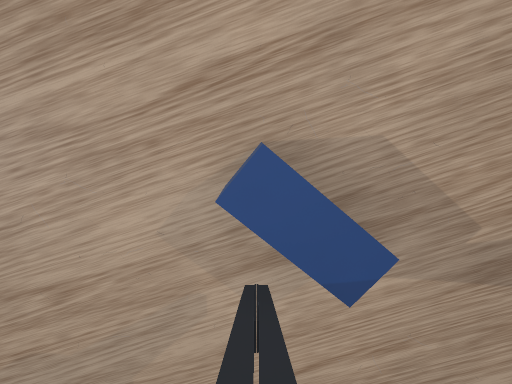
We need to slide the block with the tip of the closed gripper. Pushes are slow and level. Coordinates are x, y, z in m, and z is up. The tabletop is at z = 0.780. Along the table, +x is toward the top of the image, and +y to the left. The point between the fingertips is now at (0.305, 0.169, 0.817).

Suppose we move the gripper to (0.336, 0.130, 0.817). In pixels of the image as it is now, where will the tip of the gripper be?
(327, 247)

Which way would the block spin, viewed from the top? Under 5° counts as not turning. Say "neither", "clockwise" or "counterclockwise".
counterclockwise

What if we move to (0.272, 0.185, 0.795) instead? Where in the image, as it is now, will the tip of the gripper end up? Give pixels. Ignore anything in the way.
(232, 320)

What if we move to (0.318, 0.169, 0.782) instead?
(256, 249)

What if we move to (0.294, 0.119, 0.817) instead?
(341, 313)

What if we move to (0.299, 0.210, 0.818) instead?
(184, 308)

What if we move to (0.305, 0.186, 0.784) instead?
(231, 268)

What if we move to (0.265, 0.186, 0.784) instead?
(232, 318)

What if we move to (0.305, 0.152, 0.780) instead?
(279, 266)
